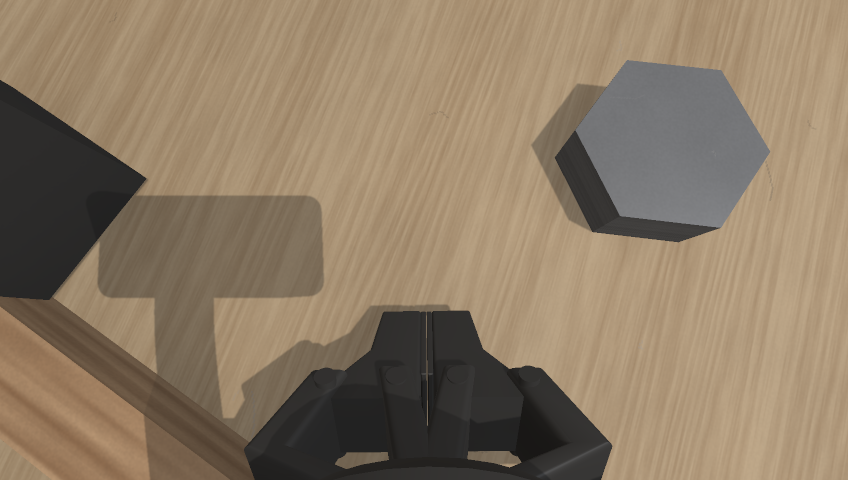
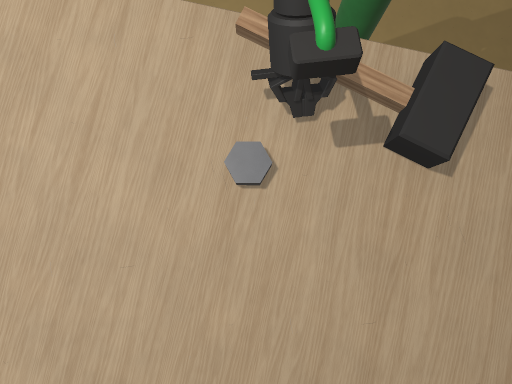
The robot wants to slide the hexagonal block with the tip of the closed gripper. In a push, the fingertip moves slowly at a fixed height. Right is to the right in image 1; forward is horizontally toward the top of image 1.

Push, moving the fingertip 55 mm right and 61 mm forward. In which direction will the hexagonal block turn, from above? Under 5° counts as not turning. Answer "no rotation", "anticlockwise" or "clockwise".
clockwise

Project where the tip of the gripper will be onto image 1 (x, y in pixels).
[615, 125]
